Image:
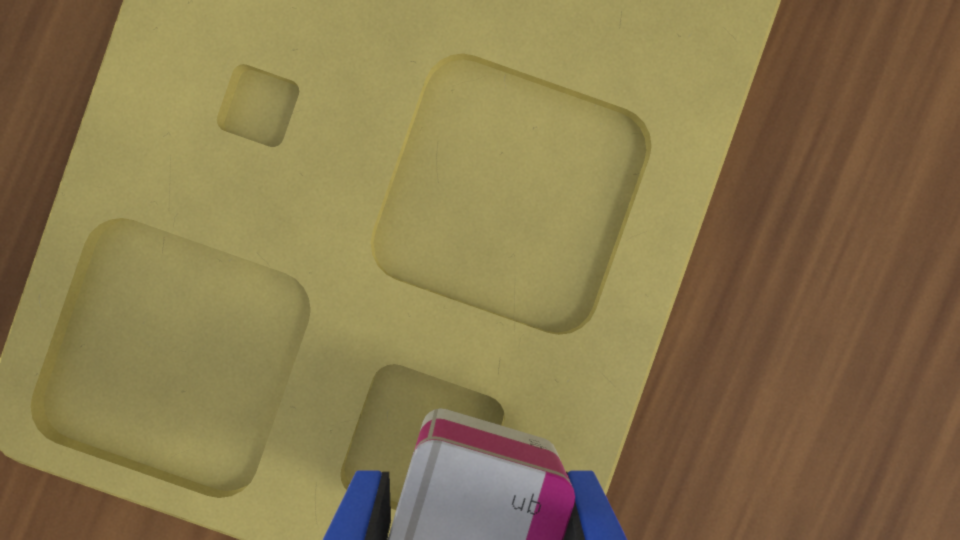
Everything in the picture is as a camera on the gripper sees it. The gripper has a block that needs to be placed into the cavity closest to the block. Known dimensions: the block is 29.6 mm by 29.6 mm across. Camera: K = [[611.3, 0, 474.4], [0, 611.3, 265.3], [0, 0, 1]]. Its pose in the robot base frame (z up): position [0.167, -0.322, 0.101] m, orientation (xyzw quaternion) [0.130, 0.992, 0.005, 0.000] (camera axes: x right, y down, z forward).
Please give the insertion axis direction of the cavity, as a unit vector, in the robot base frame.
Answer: [0.00, 0.00, -1.00]

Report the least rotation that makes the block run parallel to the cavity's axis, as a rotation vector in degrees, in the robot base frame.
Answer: [0, 0, 0]

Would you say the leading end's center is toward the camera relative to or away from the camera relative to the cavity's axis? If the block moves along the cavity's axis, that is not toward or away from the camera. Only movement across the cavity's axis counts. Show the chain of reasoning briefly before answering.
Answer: Leading end at (475, 489), cavity at (422, 446)
Gap along the axis ≈ 11.8 mm
Pushed straight in, it lands at (474, 470)
Its miss has a component of 17.5 px away from the camera
Scale that way ≈ 4.29 px/mm
Offset = 17.5 / 4.29 = 4.1 mm
So: away

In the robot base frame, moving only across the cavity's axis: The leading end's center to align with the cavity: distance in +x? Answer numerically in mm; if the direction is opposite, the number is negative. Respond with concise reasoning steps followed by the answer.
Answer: Move right ≈ -12.8 mm, along [-0.93, 0.38, 0.00]
Move away from the camera ≈ -4.1 mm, along [0.38, 0.93, 0.00]
x: -12.8 × -0.93 + -4.1 × 0.38 = 10.3 mm
So: 10.3

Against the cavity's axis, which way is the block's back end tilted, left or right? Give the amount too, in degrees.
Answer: 0°

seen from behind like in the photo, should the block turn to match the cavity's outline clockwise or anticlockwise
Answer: clockwise

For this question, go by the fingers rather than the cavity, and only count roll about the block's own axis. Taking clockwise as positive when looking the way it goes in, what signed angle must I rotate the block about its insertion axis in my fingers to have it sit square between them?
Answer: -17°

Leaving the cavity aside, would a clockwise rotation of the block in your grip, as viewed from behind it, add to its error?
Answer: Yes
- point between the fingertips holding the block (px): (474, 495)
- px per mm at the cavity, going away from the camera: 4.3
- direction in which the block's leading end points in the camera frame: [0.00, -0.01, 1.00]
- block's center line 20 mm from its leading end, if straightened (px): (475, 531)
